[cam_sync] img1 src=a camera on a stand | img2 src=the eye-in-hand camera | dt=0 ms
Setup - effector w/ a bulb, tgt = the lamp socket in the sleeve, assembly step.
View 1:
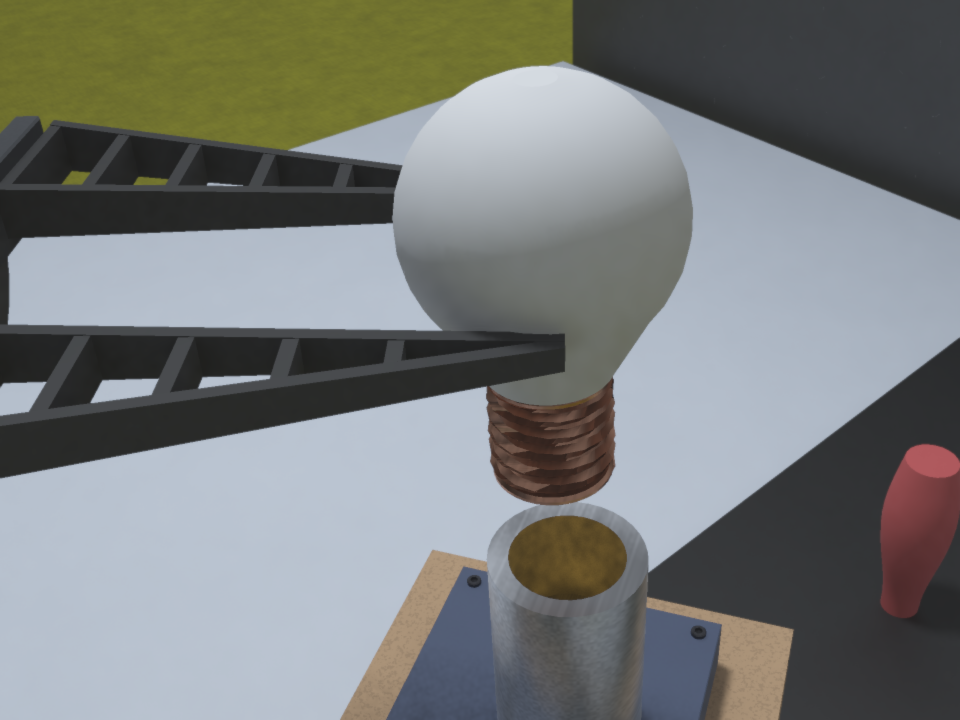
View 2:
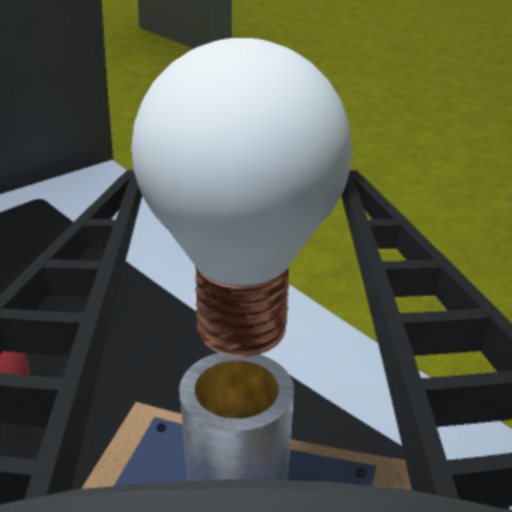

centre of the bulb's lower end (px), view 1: (553, 467)
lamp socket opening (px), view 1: (567, 556)
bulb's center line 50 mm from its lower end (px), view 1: (543, 257)
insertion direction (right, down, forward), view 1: [0.05, 0.82, 0.57]
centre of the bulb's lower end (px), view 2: (242, 328)
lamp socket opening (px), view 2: (236, 388)
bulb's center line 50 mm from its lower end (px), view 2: (241, 176)
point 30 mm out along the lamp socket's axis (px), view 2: (236, 315)
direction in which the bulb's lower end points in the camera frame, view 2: [0.00, 0.91, 0.41]
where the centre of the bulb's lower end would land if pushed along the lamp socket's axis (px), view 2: (242, 394)
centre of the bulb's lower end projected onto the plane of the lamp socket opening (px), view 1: (554, 561)
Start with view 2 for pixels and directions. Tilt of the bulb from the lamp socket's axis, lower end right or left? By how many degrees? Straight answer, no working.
right, 0.1°
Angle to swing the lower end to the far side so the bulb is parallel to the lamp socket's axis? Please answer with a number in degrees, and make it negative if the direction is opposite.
-1.2
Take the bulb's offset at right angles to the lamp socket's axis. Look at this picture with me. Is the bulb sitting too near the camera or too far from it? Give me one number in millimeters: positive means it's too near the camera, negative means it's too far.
+2.8 mm
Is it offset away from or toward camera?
Toward
